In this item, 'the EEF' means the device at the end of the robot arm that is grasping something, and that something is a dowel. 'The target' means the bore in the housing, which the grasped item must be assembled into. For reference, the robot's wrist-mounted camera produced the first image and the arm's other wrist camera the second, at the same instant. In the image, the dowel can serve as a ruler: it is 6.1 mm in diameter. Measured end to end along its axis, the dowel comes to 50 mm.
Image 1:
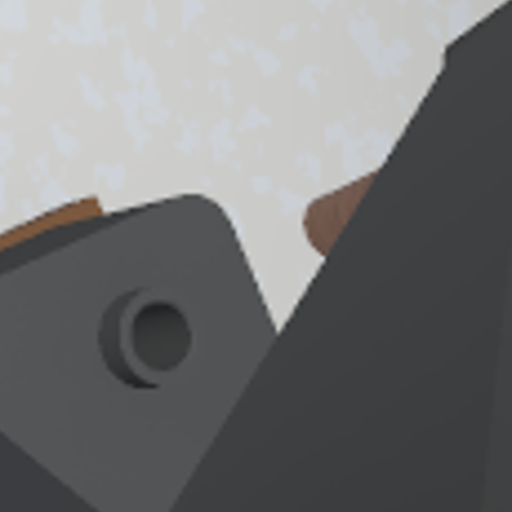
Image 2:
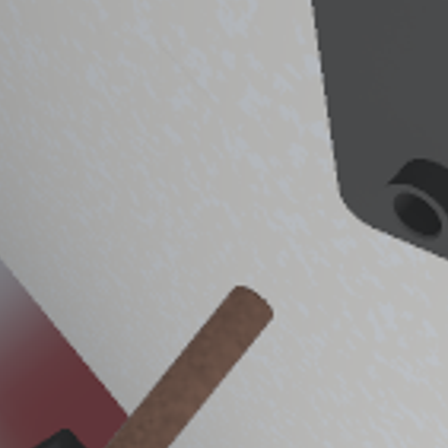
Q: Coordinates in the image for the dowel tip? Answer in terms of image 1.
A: (329, 228)

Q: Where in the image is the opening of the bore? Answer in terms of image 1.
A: (163, 336)

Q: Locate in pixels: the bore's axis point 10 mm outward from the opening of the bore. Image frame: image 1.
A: (217, 328)

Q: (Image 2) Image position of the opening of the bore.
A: (415, 216)

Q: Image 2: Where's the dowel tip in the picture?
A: (255, 300)

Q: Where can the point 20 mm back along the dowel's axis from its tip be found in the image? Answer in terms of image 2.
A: (153, 426)

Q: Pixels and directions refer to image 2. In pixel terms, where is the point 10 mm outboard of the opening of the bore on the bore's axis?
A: (362, 276)

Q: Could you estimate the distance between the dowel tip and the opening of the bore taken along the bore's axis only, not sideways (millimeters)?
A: 16.2 mm

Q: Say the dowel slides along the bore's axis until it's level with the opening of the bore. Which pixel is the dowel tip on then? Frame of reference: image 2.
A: (336, 208)

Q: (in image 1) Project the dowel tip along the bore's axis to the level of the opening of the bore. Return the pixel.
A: (237, 247)

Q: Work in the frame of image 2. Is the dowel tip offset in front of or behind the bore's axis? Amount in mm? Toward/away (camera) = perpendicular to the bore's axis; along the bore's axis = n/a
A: behind, 9.9 mm

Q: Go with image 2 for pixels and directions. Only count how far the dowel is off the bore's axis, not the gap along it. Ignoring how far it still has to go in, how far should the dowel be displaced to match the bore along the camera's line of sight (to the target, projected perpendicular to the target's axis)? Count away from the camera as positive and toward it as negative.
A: -9.9 mm

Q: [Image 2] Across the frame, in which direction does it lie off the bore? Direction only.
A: left

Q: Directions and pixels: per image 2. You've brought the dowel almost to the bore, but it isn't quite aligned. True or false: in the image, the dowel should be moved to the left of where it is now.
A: False

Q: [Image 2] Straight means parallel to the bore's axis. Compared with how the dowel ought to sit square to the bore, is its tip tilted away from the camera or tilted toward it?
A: Toward it
